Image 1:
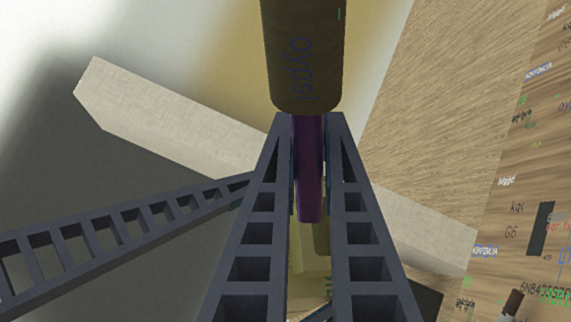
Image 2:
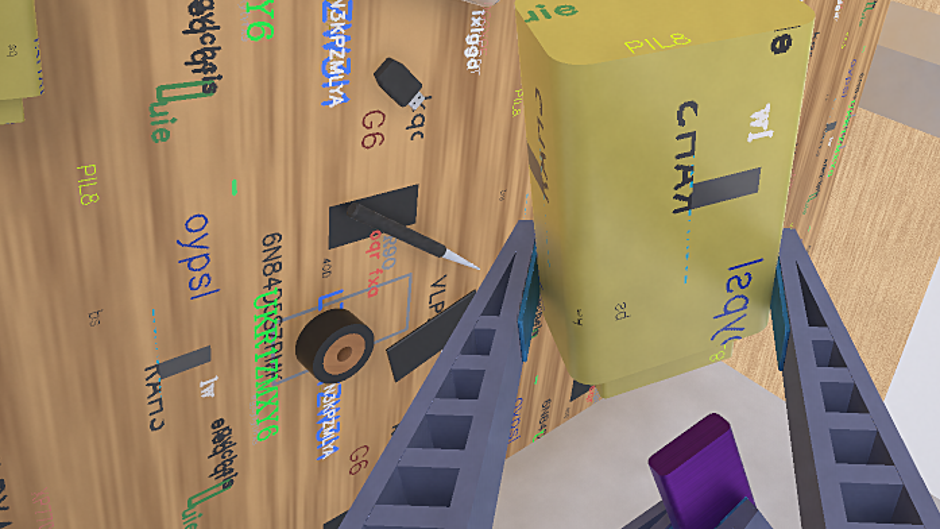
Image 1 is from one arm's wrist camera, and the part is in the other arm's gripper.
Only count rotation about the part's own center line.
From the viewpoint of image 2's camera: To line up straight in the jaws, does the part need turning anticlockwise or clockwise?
clockwise

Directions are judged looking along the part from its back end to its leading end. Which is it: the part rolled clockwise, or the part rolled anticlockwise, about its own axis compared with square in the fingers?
anticlockwise

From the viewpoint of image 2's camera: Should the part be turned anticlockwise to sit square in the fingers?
no
